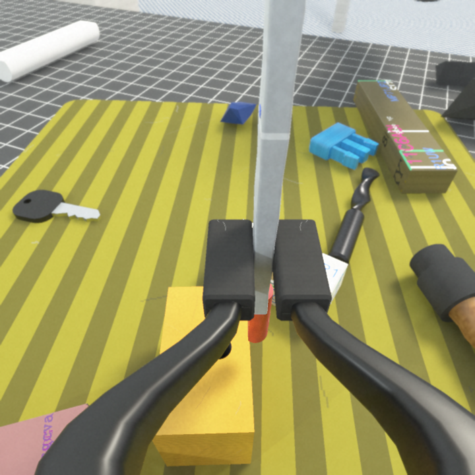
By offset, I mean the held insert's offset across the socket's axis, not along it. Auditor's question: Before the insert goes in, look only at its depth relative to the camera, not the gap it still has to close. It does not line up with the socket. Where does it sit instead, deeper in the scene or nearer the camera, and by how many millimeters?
Nearer the camera, 1.7 mm

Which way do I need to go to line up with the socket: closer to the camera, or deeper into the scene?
Deeper into the scene.

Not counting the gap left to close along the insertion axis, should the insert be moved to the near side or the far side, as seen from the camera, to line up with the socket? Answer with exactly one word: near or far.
far

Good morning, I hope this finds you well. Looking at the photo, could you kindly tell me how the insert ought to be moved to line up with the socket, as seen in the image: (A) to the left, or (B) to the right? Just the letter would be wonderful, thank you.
A
